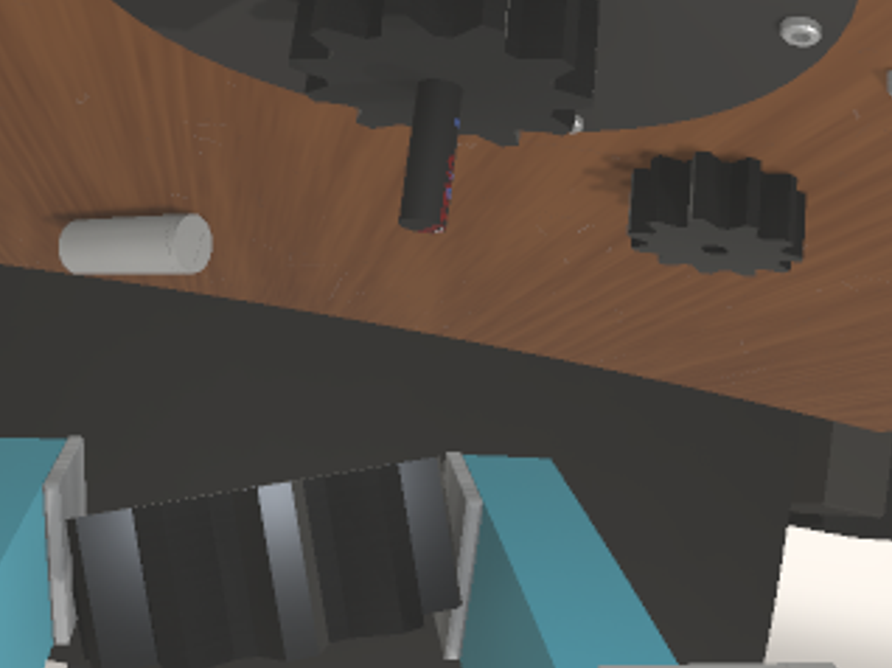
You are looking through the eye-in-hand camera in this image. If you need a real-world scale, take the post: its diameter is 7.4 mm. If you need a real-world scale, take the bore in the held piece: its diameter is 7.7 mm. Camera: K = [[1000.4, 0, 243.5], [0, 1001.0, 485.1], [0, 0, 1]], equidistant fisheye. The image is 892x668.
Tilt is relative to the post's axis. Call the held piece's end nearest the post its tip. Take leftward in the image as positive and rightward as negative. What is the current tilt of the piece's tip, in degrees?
19°
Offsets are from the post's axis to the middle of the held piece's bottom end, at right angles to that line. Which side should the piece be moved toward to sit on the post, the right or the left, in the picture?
right
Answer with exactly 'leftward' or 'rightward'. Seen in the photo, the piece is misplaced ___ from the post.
leftward
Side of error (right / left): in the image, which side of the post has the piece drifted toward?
Left
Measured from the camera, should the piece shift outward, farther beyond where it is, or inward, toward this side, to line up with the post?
Outward
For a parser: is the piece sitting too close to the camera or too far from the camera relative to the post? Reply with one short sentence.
It is too close to the camera.
